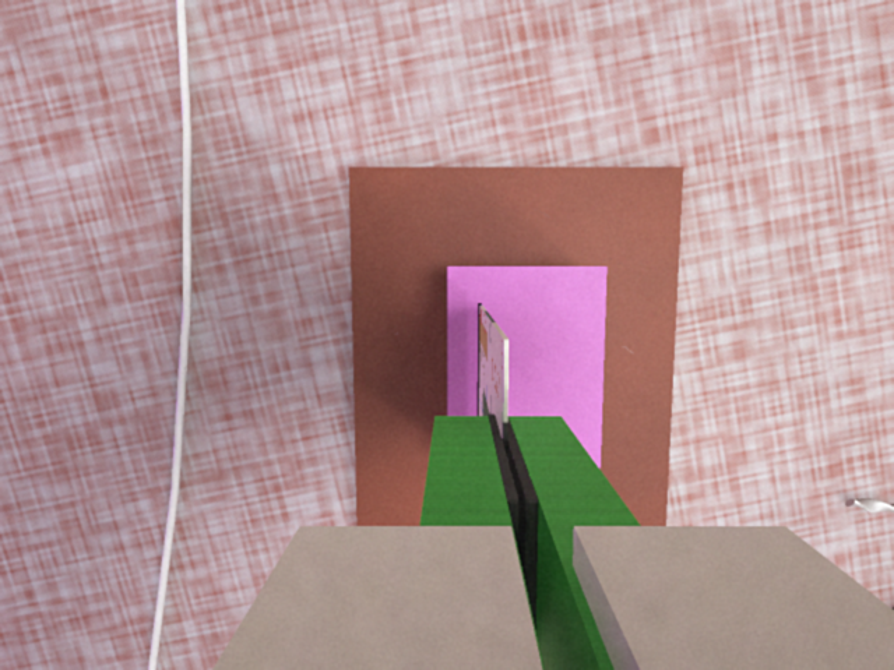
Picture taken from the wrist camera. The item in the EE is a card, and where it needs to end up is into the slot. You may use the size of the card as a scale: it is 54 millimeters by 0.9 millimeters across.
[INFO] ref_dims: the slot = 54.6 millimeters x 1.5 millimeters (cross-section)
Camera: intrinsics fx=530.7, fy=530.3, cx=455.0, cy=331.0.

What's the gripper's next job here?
It's lined up and straight, so push it straight in.
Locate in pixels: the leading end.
(480, 385)
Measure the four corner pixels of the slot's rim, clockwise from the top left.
(477, 305), (482, 305), (481, 457), (477, 457)
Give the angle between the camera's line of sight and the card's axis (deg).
13°
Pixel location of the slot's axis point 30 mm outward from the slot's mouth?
(484, 405)
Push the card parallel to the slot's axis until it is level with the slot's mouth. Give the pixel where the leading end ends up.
(480, 383)
